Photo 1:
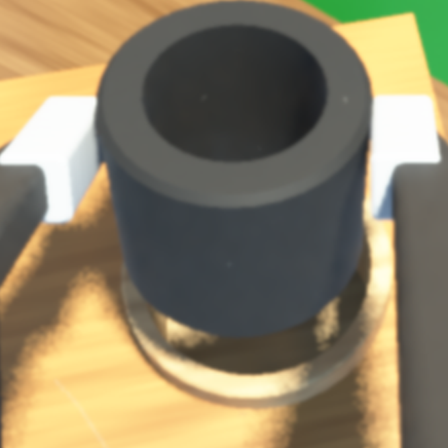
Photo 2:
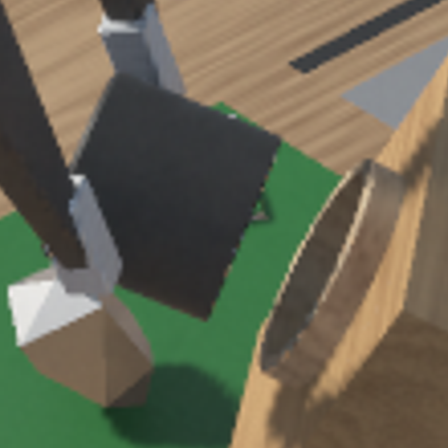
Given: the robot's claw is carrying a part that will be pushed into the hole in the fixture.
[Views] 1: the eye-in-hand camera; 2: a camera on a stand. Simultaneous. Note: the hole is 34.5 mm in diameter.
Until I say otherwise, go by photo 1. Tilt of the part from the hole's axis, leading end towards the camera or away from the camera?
towards
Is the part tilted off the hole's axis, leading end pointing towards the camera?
yes
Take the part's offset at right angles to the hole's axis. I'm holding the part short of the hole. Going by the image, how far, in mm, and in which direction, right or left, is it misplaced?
0.8 mm, left
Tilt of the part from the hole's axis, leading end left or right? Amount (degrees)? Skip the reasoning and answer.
left, 5.9°
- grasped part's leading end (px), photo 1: [243, 231]
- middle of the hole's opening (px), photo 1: [256, 264]
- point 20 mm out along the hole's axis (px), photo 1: [243, 205]
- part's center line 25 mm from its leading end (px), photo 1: [236, 115]
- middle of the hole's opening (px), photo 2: [314, 264]
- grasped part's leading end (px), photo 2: [245, 229]
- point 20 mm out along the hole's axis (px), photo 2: [208, 211]
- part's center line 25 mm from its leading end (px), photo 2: [104, 172]
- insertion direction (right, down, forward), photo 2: [0.86, 0.44, 0.28]
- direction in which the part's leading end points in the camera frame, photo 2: [0.92, 0.38, 0.11]
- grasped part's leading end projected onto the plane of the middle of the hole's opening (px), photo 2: [315, 265]
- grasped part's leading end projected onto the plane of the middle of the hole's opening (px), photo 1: [252, 268]
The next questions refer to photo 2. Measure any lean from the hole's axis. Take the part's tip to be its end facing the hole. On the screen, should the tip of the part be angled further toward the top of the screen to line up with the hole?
No
